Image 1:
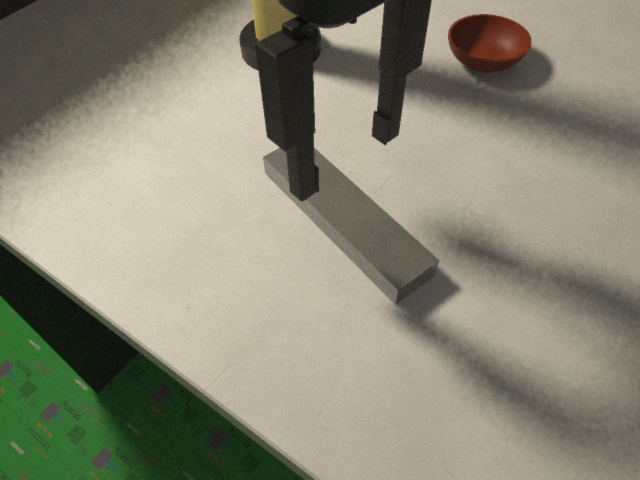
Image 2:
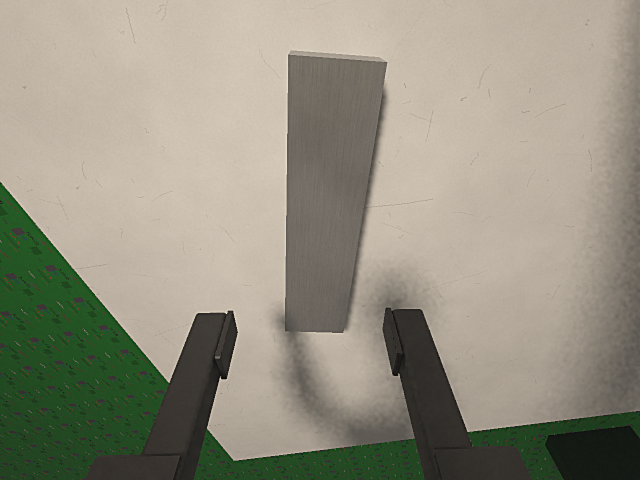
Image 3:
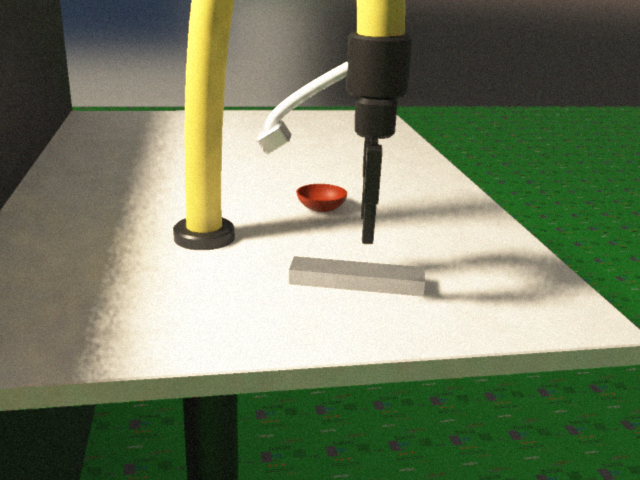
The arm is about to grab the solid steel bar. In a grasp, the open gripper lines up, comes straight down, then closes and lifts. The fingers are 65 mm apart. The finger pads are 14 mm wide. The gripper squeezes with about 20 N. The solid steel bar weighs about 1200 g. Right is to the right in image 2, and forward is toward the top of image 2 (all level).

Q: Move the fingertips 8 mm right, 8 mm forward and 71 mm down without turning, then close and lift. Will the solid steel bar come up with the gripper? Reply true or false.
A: true

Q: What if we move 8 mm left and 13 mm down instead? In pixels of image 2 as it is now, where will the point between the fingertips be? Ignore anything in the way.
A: [293, 298]

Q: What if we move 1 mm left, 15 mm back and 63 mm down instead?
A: [310, 259]
